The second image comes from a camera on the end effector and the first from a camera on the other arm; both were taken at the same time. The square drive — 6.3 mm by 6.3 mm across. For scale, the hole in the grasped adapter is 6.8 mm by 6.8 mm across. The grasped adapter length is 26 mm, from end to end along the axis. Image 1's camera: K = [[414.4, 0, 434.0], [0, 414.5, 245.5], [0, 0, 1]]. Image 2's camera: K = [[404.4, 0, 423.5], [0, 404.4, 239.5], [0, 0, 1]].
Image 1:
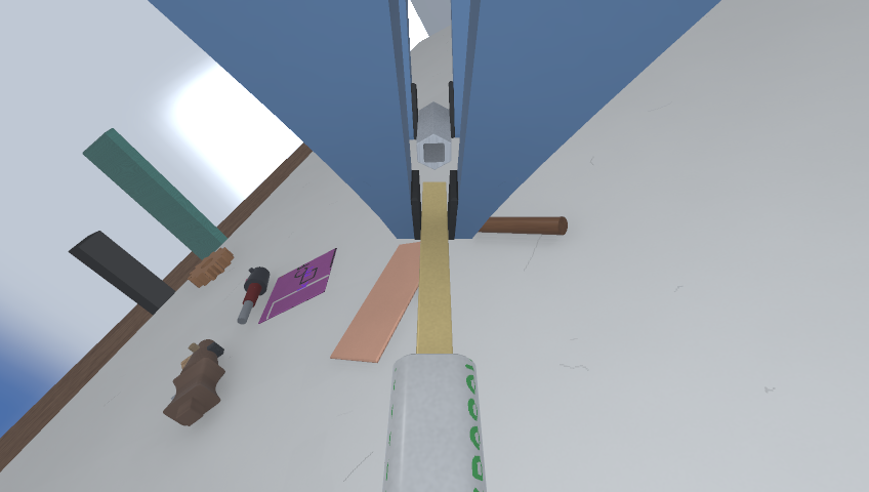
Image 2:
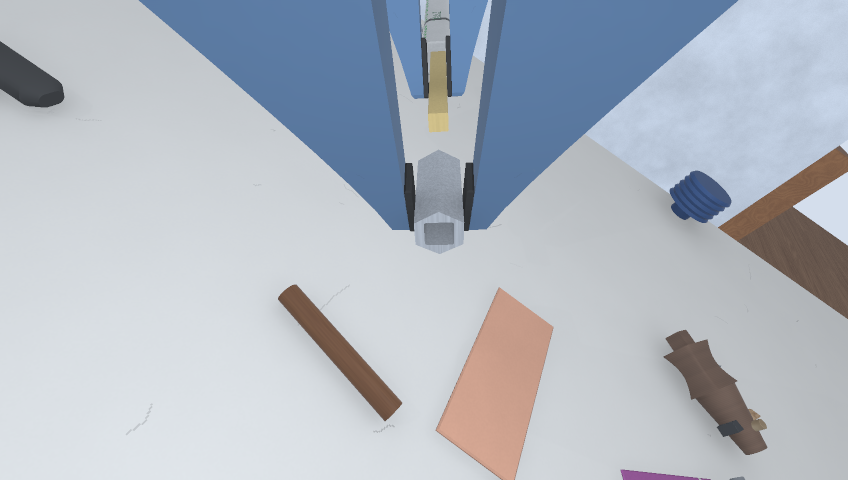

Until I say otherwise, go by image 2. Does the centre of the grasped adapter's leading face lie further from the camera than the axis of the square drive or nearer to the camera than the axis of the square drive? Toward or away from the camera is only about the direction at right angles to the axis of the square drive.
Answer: further

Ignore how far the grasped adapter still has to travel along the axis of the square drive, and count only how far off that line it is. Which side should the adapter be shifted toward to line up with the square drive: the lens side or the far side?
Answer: the lens side

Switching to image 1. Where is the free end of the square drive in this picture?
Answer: (434, 191)

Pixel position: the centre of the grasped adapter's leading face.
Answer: (434, 152)

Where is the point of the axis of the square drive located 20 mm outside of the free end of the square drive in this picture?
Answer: (434, 156)

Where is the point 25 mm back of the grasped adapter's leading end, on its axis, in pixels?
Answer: (434, 120)

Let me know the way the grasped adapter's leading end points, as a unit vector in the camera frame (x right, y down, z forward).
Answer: [0.00, 0.65, -0.76]

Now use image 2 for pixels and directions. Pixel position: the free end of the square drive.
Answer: (438, 122)

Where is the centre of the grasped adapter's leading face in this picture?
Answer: (439, 169)

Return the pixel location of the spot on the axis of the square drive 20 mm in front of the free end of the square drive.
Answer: (438, 156)

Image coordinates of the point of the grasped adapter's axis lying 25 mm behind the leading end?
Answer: (439, 230)

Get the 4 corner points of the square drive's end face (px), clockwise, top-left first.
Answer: (427, 113), (448, 112), (448, 131), (429, 132)

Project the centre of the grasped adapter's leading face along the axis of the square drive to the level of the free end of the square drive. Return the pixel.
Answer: (438, 126)

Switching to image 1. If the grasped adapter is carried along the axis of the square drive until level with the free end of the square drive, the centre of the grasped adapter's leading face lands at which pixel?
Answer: (434, 196)
